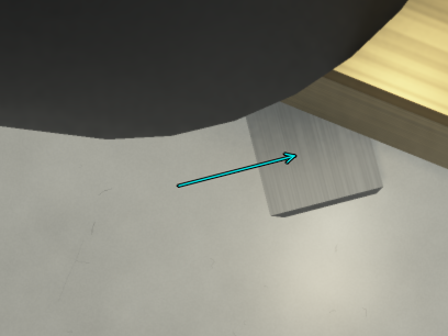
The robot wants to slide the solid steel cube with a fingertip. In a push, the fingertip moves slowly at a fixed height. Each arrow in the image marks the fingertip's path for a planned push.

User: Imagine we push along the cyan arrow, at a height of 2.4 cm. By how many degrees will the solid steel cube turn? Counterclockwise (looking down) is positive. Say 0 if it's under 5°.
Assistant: 0
